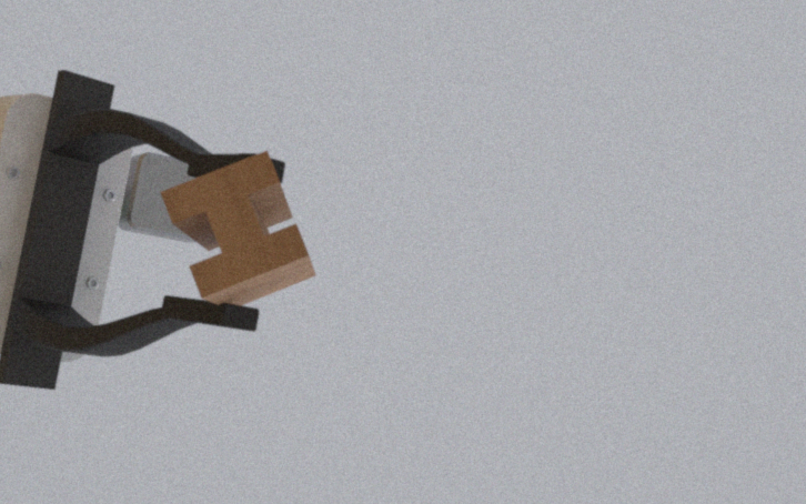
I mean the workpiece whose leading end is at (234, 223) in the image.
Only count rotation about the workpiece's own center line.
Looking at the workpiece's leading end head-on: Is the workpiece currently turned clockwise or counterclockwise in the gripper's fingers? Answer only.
counterclockwise
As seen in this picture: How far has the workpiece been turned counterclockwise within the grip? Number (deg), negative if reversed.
+31
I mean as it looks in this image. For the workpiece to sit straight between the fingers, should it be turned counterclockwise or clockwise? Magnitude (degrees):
clockwise, 31°
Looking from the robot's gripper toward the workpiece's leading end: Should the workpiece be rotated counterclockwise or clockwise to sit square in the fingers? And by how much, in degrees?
counterclockwise, 31°
